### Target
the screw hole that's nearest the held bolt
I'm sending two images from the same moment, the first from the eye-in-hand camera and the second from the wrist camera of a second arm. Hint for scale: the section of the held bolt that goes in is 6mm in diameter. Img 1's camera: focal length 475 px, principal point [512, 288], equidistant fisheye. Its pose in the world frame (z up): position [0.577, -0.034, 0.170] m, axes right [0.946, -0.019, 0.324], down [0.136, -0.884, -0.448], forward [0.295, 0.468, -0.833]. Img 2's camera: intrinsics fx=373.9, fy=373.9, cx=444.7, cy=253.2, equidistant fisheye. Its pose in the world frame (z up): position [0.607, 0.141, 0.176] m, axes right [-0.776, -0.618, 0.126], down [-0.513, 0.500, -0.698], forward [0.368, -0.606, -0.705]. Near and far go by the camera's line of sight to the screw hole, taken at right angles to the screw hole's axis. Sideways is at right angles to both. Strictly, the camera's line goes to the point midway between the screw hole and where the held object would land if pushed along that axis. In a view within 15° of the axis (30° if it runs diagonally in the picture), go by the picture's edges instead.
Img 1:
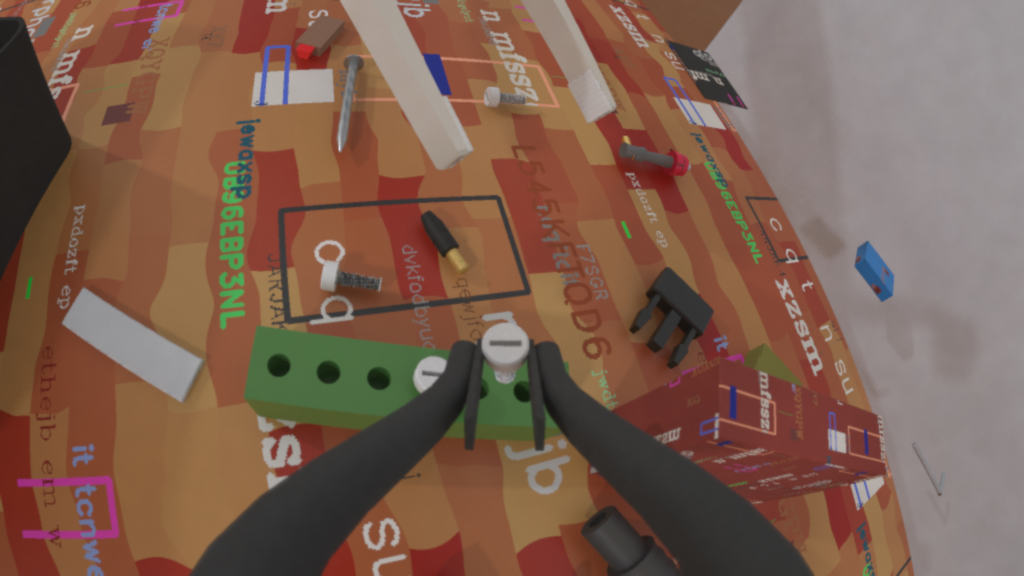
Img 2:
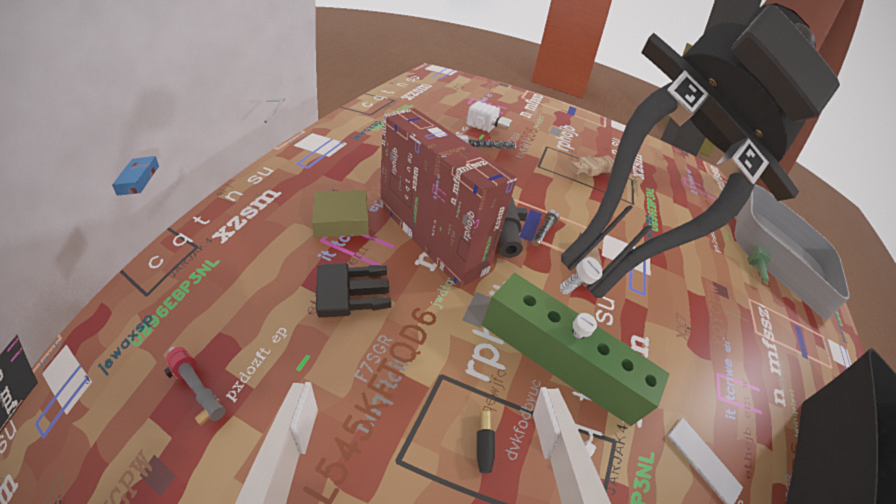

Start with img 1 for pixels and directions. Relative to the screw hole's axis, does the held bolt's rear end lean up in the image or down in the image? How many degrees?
1° up

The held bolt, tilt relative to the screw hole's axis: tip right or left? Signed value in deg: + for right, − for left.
18

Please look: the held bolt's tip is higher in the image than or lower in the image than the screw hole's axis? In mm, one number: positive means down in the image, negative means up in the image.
1.0

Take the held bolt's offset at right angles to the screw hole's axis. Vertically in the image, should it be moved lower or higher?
Higher

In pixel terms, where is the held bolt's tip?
[505, 374]

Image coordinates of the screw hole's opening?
[477, 388]

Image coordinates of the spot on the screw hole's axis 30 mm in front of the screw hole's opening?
[507, 358]

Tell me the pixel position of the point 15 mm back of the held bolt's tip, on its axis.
[505, 355]

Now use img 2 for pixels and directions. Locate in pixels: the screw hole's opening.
[554, 316]

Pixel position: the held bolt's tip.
[564, 289]

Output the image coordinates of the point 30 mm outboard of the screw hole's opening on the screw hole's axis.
[575, 279]

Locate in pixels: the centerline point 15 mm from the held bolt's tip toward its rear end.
[583, 275]

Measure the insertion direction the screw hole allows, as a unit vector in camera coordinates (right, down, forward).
[-0.13, 0.70, 0.71]

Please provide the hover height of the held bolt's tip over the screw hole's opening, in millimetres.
19.9

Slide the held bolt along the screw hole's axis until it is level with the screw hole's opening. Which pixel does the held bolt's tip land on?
[550, 312]

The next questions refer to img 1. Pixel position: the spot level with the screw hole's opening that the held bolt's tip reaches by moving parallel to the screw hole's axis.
[485, 391]
